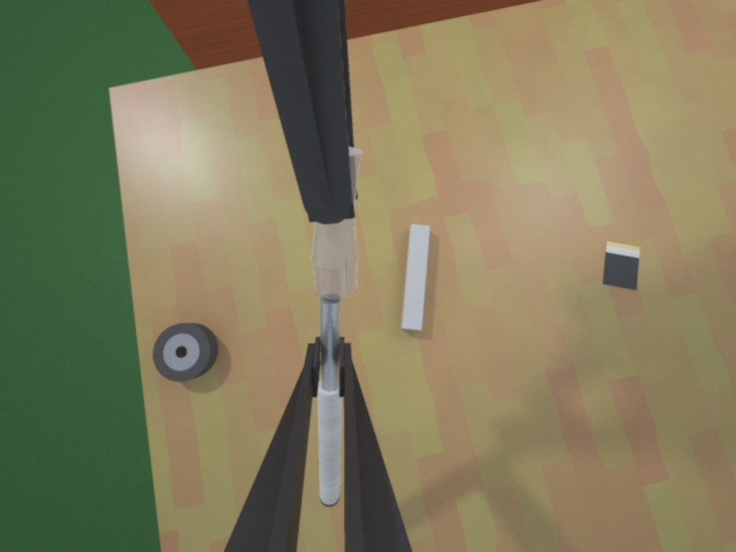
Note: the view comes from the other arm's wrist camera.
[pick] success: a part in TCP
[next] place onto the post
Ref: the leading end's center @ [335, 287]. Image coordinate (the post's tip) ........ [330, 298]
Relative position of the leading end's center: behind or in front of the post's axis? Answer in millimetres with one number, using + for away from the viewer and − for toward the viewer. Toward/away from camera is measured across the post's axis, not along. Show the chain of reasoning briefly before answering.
Leading end at [335, 287], post at [330, 298]
Gap along the axis ≈ 3.2 mm
Pushed straight on, it lands at [335, 293]
Its miss has a component of 5.2 px away from the viewer
Scale that way ≈ 1.09 px/mm
Offset = 5.2 / 1.09 = 4.8 mm
Answer: +4.8
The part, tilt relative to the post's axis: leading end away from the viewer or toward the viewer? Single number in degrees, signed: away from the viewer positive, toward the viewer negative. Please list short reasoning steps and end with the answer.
If it were straight, the part would be seen about 61° from end-on
It's seen about 56° from end-on
Its back end leans 61 - 56 = 5° toward the viewer, so its leading end points away from the viewer
Answer: +5
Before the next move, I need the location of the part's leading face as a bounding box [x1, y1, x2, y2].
[314, 276, 356, 299]
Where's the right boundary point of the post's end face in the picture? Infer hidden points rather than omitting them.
[340, 298]
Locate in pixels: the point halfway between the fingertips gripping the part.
[335, 209]
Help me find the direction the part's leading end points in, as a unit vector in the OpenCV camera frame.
[-0.04, 0.85, 0.53]
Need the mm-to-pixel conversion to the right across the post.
2.2
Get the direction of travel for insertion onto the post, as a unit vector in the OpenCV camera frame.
[-0.05, 0.89, 0.45]
